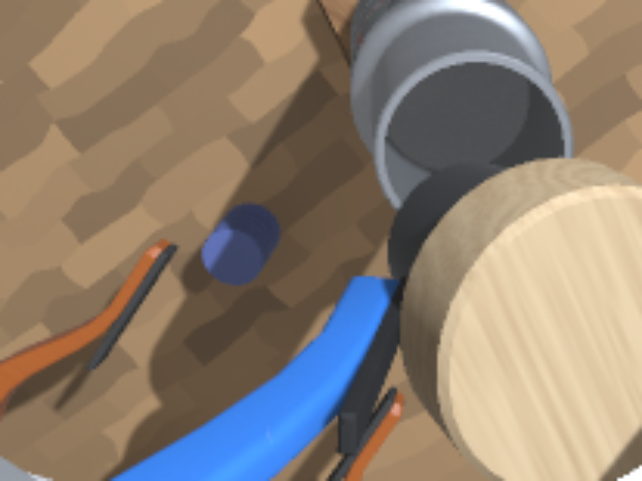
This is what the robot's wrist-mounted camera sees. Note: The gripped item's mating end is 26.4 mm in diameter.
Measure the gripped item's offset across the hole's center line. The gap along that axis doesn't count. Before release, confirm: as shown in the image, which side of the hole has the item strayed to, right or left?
Left
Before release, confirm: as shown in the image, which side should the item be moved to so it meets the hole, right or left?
Right
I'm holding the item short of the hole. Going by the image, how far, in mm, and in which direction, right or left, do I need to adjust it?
5.3 mm, right
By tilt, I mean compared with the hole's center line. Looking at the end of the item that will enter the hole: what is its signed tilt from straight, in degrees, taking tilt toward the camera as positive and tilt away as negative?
6°
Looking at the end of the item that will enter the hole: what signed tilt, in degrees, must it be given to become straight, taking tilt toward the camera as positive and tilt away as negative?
-6°
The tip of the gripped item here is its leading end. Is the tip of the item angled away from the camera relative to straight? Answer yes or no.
no
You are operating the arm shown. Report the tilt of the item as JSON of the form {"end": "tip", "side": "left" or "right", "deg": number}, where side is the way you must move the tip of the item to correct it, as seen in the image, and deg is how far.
{"end": "tip", "side": "right", "deg": 17}
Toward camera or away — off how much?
8.3 mm away from the camera.
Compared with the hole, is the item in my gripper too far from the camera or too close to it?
It's too far from the camera.
